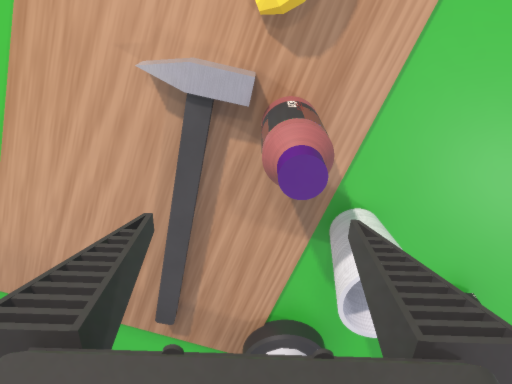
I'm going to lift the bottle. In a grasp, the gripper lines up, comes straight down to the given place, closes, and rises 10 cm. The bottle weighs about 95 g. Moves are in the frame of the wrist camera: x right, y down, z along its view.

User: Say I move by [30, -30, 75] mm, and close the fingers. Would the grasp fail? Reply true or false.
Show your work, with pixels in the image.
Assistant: Open fingertips: [235, 162] and [368, 167]
Their height above the table: 77 mm
Way in: clear.
The fingers overlap it by 23 mm from their tips.
Width at the pads: 35 mm
Once gripped, the pads press on it about 35° from head-on.
Weight: about 95 g
Center of mass: [294, 143], 2 mm horizontally from the middle of where it's gripped
The pads can hold that.
Answer: false

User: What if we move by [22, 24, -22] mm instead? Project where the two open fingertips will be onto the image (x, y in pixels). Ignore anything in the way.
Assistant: [198, 294] and [424, 301]

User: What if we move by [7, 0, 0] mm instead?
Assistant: [170, 222] and [365, 228]
